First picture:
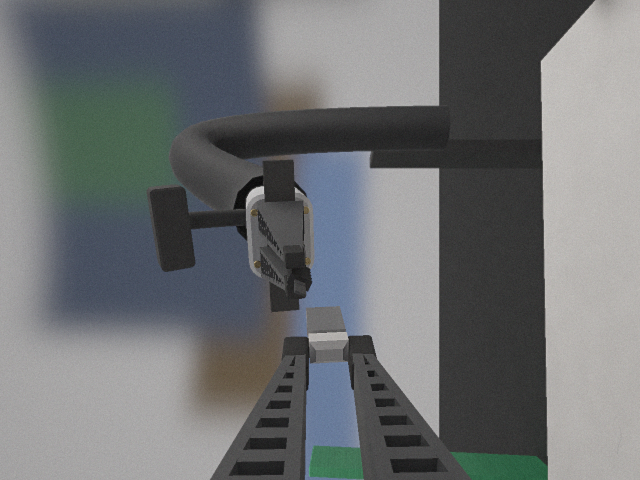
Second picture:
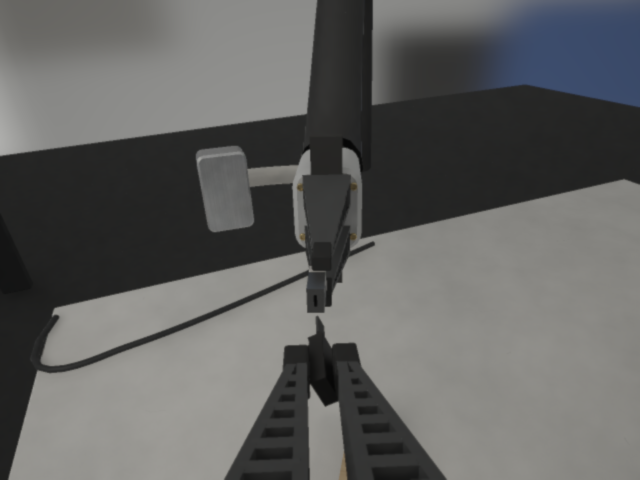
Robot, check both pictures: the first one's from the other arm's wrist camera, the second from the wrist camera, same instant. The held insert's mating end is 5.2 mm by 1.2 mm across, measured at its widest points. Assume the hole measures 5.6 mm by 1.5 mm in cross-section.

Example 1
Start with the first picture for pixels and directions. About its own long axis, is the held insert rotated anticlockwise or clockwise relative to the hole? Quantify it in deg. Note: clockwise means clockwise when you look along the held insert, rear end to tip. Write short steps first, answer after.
Across its tip, its midline runs from [294, 291] to [306, 296]
Matched to the hole, that would run from [293, 293] to [306, 293]
So it's rolled about 25° anticlockwise
=> 25° anticlockwise
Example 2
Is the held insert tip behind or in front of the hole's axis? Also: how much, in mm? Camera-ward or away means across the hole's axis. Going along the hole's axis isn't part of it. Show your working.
The first picture: tip at [300, 293], hole at [323, 316]
The second picture: tip at [319, 321], hole at [315, 300]
Let g be the gap along the axis, d the offset away from the first picture's camera, and s the offset to the right in the first picture
s ≈ -7.4 mm
In the first picture it looks 10.6 mm out along the axis: 0.47 g - 0.88 d - 0.05 s = 10.6
In the second picture it looks 2.3 mm across the axis (right is positive): 1.0 d + 0.04 s = 2.3
Solving: g = 26.6 mm, d = 2.6 mm
=> 2.6 mm behind
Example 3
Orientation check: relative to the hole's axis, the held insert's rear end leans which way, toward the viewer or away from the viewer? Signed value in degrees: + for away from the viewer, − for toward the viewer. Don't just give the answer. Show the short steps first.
Tip at [300, 293]
30 mm back along its center line: [299, 272]
If it were straight, that would be at [298, 267]
The difference has a component of 5.3 px away from the viewer
At about 1.97 px/mm, that's 5.3 / 1.97 = 2.7 mm
Its rear end leans asin(2.7 / 30) = 5° that way, so its tip points toward the viewer
=> 5
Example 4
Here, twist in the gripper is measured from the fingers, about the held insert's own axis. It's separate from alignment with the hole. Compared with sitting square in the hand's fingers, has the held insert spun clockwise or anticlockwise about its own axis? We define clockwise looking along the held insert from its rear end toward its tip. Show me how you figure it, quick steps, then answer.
Across its tip, its midline runs from [294, 291] to [306, 296]
Square in the fingers, that would run from [293, 293] to [306, 293]
So it's rolled about 25° anticlockwise
=> anticlockwise
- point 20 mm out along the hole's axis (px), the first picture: [318, 292]
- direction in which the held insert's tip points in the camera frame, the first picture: [0.05, 0.24, -0.97]
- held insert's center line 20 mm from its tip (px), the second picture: [322, 356]
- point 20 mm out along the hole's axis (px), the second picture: [312, 327]
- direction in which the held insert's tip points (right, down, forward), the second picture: [-0.03, -0.40, 0.92]
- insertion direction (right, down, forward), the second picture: [0.06, -0.40, 0.92]
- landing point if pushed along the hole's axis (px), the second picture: [322, 285]
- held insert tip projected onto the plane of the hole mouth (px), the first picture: [302, 326]
